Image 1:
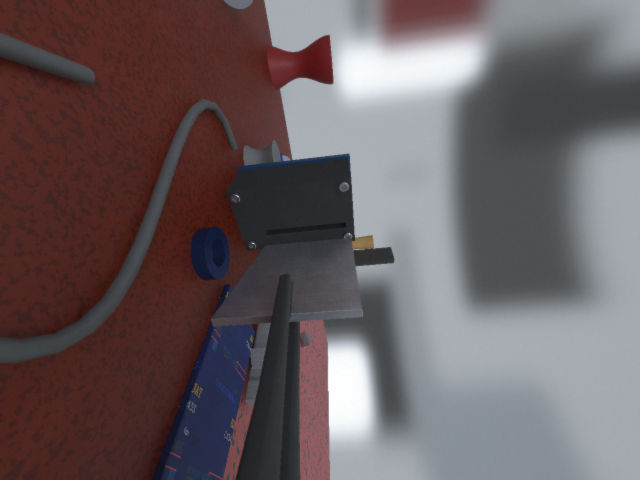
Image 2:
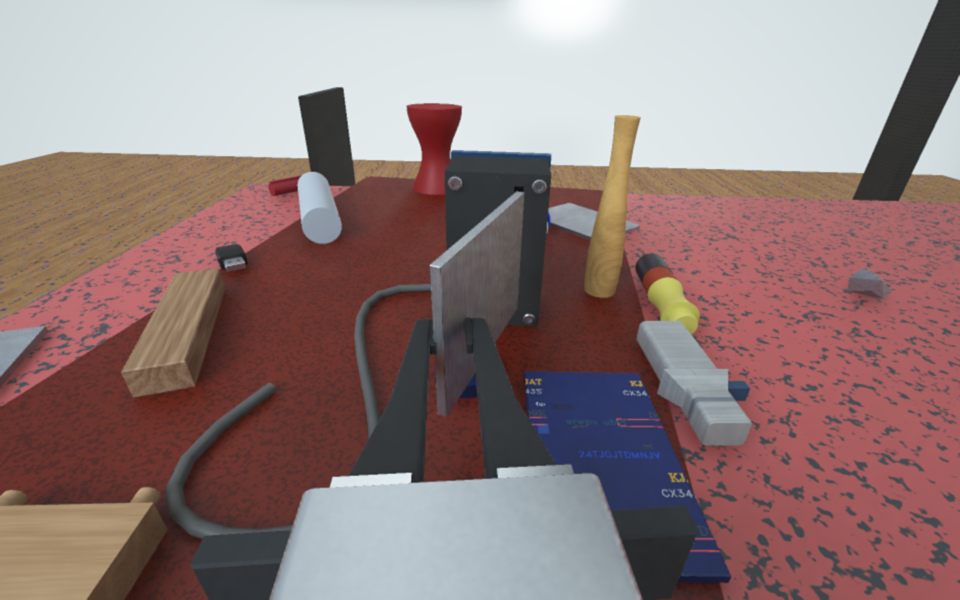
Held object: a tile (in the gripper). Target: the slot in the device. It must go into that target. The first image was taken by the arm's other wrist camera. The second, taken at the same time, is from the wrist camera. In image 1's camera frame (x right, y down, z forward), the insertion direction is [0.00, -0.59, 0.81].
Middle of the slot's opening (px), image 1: (305, 229)
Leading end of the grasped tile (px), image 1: (308, 244)
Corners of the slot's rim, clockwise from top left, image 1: (264, 230), (345, 222), (345, 227), (266, 235)
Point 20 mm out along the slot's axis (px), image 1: (303, 245)
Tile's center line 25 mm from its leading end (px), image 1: (303, 258)
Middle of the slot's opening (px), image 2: (516, 245)
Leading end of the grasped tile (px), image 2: (517, 253)
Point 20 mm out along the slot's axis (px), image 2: (515, 260)
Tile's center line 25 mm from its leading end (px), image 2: (499, 274)
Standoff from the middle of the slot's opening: 18 mm
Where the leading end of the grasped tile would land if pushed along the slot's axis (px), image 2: (517, 239)
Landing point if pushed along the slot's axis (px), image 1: (309, 229)
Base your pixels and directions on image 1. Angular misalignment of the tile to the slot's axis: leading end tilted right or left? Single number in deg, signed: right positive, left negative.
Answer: 4
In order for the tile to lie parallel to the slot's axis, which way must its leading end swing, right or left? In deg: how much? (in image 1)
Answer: 4° left
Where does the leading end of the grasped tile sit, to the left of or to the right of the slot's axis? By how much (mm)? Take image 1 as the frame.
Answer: 3 mm right
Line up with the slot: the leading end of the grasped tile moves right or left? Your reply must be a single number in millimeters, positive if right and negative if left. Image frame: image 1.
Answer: -3
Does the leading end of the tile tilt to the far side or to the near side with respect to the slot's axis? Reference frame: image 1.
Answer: Far side
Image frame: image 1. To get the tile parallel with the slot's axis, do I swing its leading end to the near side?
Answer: Yes
